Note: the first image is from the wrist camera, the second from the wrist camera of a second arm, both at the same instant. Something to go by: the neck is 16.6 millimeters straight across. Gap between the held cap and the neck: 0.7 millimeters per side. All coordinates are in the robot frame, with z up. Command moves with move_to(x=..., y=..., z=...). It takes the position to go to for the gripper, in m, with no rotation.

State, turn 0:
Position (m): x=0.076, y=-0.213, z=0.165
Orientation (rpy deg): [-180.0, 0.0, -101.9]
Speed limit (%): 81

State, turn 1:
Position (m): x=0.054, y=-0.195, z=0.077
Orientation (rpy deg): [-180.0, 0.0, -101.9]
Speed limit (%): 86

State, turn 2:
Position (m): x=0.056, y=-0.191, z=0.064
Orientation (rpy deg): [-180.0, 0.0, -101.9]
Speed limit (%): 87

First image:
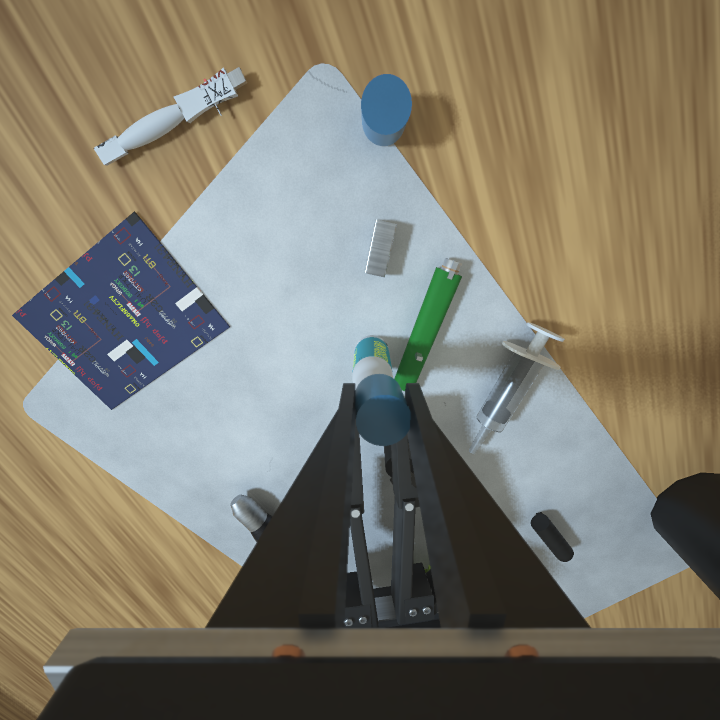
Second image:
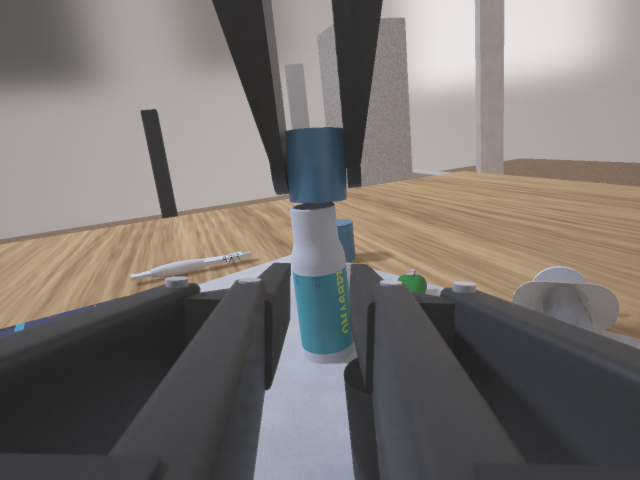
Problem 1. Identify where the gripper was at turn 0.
x=0.076, y=-0.213, z=0.165
